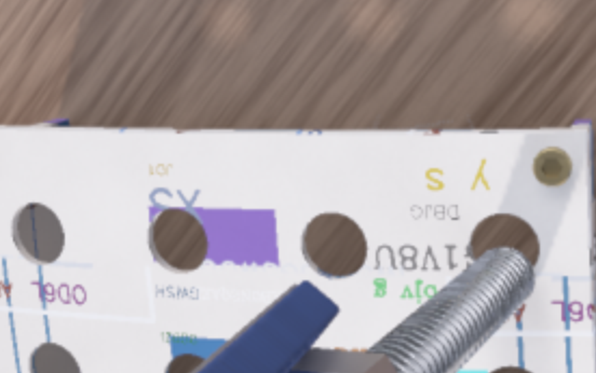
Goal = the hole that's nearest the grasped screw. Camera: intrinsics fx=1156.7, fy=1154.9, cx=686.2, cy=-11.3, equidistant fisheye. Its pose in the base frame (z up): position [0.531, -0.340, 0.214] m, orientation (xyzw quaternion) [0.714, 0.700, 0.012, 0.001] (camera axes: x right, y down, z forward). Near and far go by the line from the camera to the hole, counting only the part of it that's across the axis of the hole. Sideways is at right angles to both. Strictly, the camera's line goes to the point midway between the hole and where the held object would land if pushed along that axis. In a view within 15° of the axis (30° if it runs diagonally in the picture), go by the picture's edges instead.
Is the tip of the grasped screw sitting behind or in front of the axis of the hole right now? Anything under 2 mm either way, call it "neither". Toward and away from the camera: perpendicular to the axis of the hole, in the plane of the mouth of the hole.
Behind
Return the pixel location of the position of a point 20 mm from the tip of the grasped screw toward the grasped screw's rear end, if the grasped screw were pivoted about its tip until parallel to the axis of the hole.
(487, 313)
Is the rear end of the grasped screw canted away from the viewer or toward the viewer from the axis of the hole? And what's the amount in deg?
Away, 6.4°
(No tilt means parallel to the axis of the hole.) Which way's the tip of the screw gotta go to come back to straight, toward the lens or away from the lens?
Away
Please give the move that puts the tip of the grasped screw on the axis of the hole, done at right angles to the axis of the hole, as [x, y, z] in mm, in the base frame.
[-4.3, -0.3, 0.0]
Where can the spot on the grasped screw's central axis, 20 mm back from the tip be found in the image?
(463, 316)
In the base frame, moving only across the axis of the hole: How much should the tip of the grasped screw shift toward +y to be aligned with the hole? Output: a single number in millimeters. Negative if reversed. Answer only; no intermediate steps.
0
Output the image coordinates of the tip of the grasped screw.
(506, 275)
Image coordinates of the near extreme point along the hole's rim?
(520, 217)
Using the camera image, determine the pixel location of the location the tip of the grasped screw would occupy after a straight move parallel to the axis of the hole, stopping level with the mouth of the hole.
(507, 274)
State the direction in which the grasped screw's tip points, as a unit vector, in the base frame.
[-0.03, 0.17, -0.98]
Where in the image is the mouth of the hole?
(504, 247)
